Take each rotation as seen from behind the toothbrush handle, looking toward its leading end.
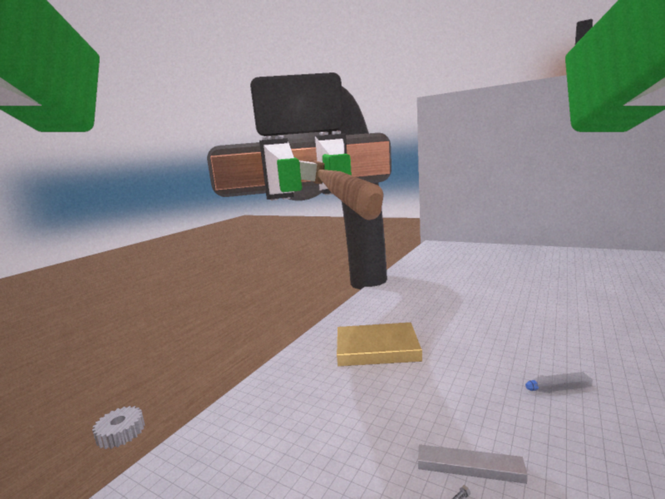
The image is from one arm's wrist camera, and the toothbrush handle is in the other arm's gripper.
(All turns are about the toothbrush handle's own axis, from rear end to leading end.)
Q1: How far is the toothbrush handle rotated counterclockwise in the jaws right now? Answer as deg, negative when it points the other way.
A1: 13
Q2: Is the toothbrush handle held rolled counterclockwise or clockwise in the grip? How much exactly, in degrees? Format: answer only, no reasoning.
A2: 13° counterclockwise
